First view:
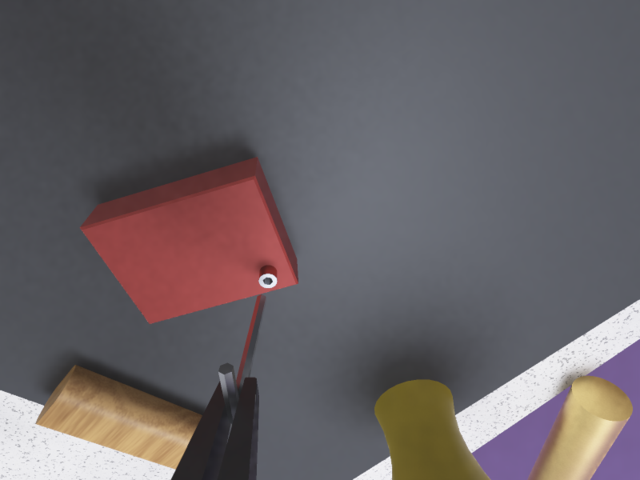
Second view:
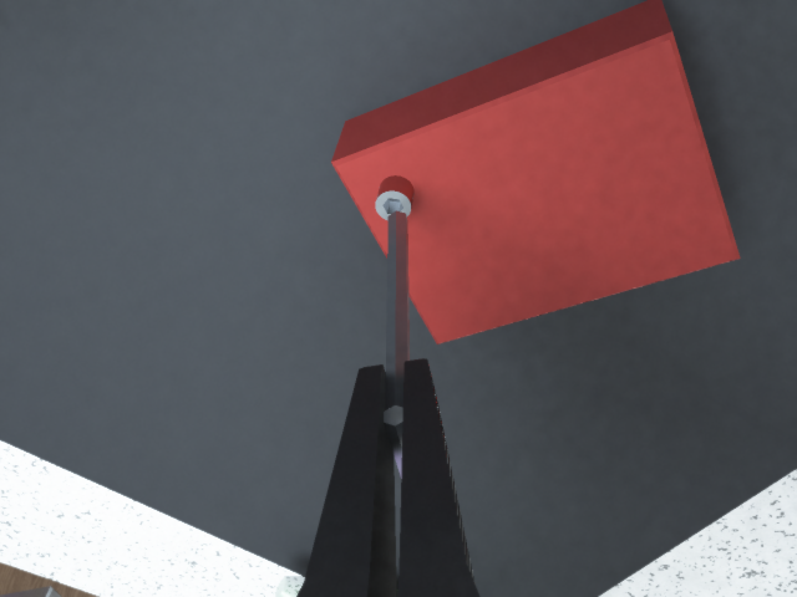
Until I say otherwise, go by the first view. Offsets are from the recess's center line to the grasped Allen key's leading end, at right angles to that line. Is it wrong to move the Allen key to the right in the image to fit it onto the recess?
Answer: No
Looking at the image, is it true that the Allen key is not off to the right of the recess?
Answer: Yes
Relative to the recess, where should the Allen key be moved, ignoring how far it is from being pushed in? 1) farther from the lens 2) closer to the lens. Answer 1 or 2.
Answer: 2
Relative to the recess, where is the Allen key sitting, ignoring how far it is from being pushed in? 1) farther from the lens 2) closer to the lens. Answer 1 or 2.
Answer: 1
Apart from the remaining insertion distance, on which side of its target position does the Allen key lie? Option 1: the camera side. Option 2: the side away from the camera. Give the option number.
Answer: 2
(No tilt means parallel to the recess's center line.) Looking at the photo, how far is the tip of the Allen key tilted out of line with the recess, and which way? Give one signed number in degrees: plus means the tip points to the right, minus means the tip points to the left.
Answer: 6°
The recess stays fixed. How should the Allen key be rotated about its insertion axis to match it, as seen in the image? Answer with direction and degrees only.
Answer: counterclockwise 15 degrees
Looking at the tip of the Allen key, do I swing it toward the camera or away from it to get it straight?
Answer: Toward
